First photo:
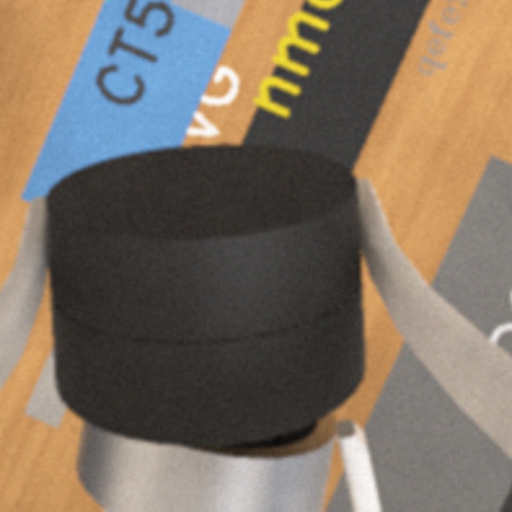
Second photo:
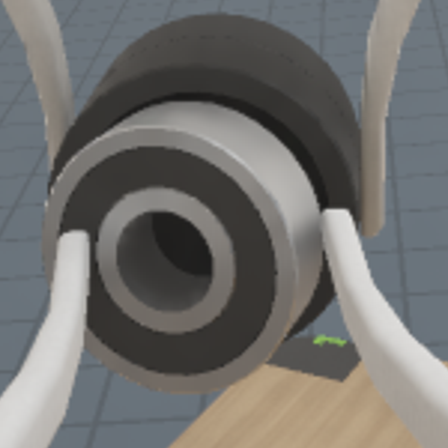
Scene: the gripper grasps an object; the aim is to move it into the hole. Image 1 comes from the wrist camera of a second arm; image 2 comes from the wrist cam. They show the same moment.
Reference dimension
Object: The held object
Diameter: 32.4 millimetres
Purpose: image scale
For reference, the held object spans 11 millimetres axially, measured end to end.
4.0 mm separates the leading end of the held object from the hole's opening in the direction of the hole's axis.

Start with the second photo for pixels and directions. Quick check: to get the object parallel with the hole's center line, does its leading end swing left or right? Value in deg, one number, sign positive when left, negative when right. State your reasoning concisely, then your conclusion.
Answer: Leading end at (197, 228)
10 mm back along its center line: (167, 258)
If it were straight, that would be at (186, 265)
The difference has a component of 20.3 px left
At about 8.55 px/mm, that's 20.3 / 8.55 = 2.4 mm
Its tail end leans asin(2.4 / 10) = 14° that way, so its leading end points right
Final answer: 14
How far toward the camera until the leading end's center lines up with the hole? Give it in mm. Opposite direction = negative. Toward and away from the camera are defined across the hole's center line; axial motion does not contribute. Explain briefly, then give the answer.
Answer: The second photo: leading end at (197, 228), hole at (200, 215)
The first photo: leading end at (213, 397), hole at (210, 367)
Let g be the gap along the axis, d the offset away from the second photo's camera, and s the offset to the right in the second photo
s ≈ 0.1 mm
In the second photo it looks 1.6 mm out along the axis: 0.42 g + 0.91 d = 1.6
In the first photo it looks 3.7 mm out along the axis: 0.91 g - 0.4 d - 0.13 s = 3.7
Solving: g = 4.0 mm, d = -0.1 mm
Final answer: -0.1
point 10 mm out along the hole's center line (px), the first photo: (214, 442)
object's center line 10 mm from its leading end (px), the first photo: (199, 474)
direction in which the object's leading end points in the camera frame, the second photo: [0.33, -0.10, 0.94]
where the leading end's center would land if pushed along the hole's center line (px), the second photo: (202, 215)
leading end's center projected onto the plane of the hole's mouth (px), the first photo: (212, 367)
